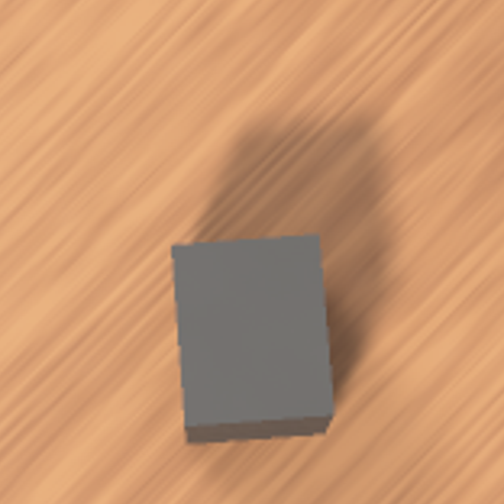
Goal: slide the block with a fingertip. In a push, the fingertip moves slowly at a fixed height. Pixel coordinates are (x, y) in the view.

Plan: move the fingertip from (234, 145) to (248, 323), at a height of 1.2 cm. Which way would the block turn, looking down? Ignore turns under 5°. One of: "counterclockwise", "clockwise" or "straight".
straight
